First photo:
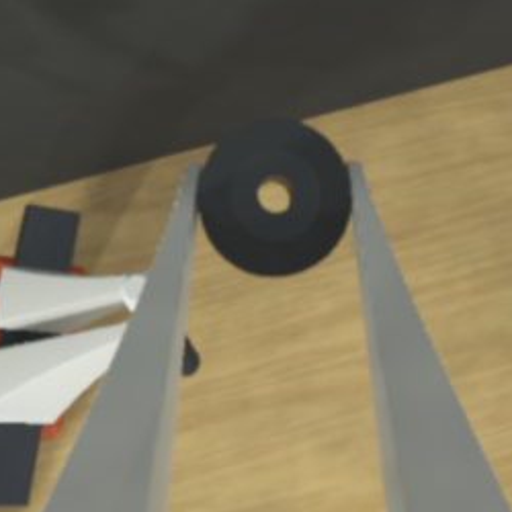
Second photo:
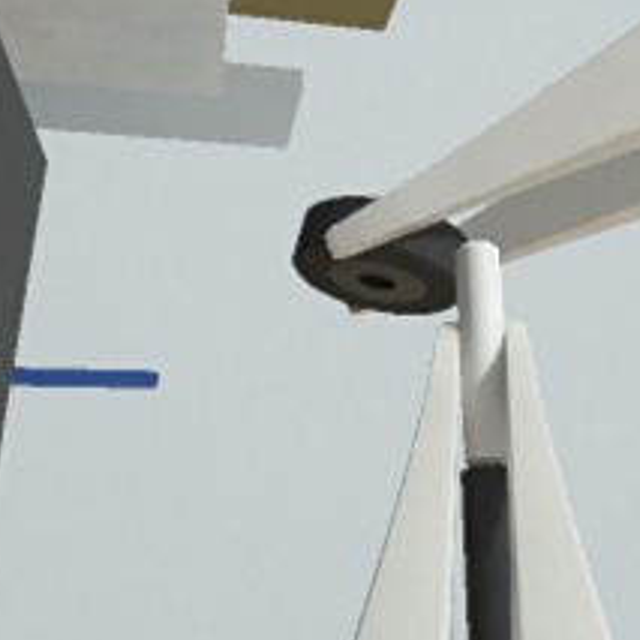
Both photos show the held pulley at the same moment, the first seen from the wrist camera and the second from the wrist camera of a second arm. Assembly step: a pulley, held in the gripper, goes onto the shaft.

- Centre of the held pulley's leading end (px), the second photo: [376, 282]
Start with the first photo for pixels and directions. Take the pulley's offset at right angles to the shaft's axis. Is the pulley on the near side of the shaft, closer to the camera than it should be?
No
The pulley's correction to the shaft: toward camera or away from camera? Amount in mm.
Toward camera, 8 mm.
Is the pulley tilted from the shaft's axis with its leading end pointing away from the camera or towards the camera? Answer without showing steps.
Away
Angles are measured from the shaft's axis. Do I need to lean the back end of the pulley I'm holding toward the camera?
No.
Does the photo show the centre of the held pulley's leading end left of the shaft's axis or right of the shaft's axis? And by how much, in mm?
Right, 35 mm
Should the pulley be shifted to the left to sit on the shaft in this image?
Yes
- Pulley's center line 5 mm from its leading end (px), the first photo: [274, 196]
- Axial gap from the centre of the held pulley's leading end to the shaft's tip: 4 mm
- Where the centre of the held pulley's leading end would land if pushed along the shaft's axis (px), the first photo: [272, 205]
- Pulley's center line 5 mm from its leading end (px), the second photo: [382, 259]
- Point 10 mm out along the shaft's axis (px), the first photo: [128, 275]
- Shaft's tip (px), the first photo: [136, 287]
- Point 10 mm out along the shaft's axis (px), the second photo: [473, 192]
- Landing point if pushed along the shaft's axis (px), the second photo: [377, 303]
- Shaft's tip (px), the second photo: [476, 246]
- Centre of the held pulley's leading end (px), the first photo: [272, 199]
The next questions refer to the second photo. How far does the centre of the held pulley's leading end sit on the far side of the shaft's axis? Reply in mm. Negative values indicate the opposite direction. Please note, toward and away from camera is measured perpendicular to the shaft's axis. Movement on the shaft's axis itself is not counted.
31
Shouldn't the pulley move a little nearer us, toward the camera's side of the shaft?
Yes
